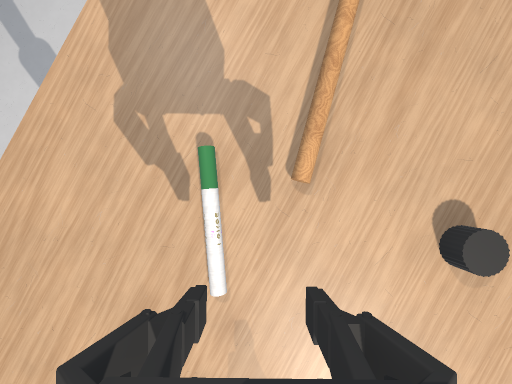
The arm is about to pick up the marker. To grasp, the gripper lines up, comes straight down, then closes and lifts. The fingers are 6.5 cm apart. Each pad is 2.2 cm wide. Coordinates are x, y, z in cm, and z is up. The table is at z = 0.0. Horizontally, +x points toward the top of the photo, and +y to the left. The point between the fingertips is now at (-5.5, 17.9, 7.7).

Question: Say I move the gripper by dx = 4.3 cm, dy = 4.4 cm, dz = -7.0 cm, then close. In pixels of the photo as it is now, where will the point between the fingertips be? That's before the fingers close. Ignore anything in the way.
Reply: (210, 223)

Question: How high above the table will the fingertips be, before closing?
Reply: 0.7 cm

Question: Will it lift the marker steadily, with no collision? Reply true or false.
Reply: true
